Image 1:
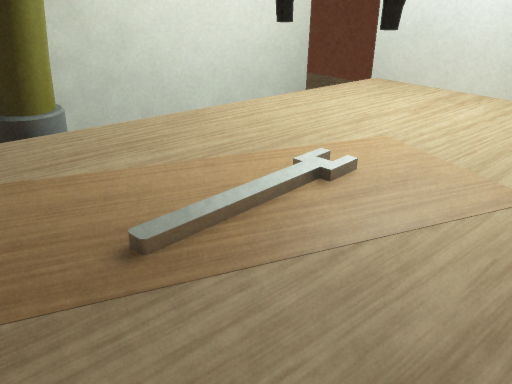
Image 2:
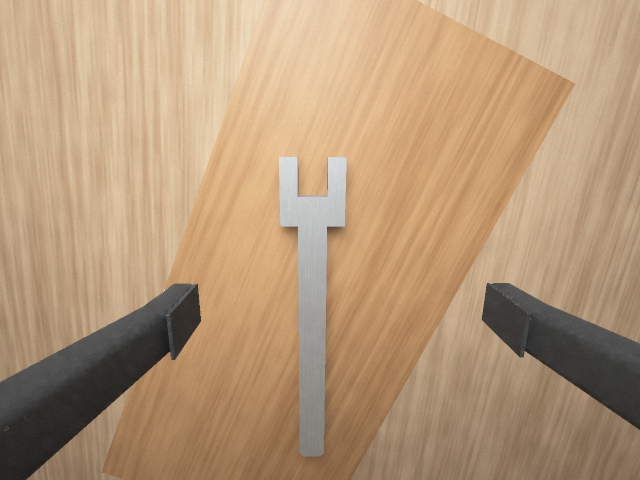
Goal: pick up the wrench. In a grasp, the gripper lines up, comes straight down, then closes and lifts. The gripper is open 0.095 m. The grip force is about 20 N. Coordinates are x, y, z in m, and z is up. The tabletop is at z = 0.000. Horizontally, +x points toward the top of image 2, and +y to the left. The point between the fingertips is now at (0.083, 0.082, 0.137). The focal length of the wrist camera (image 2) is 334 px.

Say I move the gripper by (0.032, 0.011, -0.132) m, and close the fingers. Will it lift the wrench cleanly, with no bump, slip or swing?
No.

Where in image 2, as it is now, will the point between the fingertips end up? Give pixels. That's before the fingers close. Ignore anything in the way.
(311, 178)

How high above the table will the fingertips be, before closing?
0.006 m
